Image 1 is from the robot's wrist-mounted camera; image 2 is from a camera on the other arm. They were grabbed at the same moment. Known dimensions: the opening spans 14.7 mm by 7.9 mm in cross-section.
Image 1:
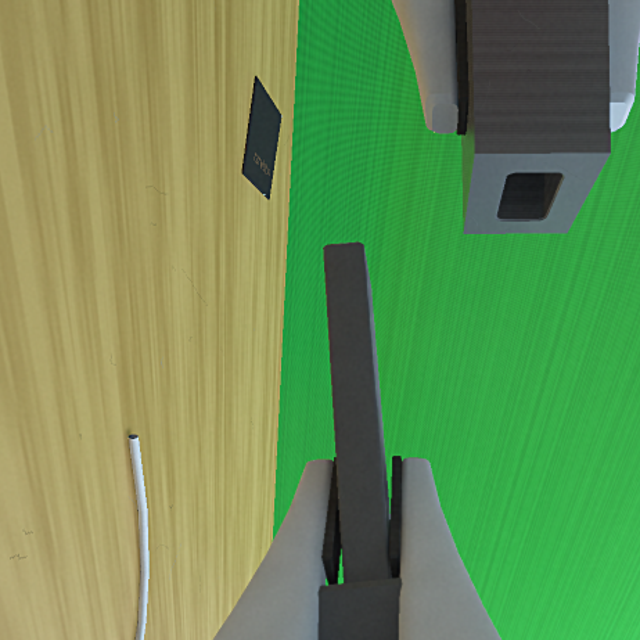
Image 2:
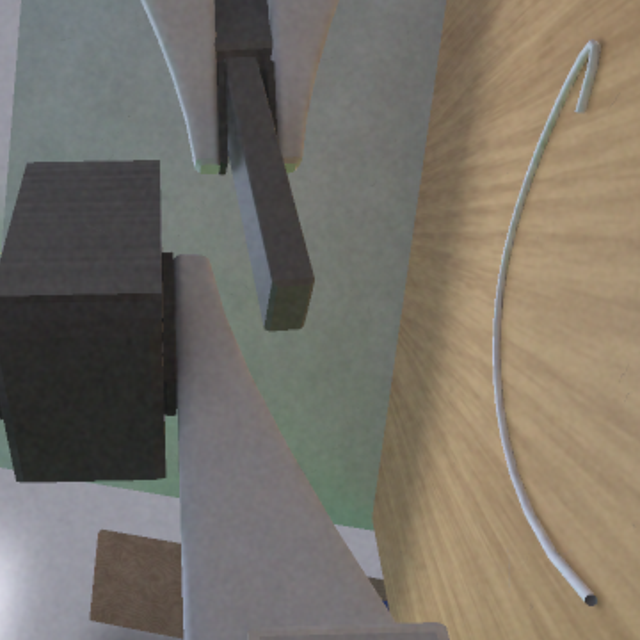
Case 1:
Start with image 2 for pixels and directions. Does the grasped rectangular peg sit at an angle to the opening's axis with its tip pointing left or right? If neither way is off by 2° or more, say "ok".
right

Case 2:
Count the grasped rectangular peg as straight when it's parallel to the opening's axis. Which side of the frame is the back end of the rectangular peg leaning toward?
Left

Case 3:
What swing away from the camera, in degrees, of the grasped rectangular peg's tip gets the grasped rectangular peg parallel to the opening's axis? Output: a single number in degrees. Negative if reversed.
-16

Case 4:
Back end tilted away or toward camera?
toward

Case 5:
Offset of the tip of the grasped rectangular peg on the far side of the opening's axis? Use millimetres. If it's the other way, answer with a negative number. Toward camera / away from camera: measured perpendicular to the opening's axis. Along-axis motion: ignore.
18.6
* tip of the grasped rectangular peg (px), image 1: (348, 265)
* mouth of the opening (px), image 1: (527, 198)
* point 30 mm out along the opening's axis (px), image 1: (531, 397)
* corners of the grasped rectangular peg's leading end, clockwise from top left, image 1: (327, 244), (358, 241), (366, 284), (338, 286)
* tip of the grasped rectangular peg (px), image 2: (289, 309)
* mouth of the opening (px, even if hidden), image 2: (99, 238)
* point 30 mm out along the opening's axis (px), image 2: (109, 144)
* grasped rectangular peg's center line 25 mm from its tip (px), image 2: (263, 198)
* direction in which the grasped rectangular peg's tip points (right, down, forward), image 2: [0.10, 0.80, -0.60]
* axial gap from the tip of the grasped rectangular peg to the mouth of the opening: 3.5 mm
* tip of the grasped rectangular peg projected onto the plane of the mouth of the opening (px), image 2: (292, 322)
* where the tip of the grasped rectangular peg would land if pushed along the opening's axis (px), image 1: (347, 245)

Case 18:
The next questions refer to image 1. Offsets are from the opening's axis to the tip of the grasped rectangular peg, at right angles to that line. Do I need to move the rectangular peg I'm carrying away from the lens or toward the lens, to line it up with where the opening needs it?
I need to move it toward the lens.

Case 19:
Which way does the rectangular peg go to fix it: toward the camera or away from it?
Toward the camera, 16.0 mm.
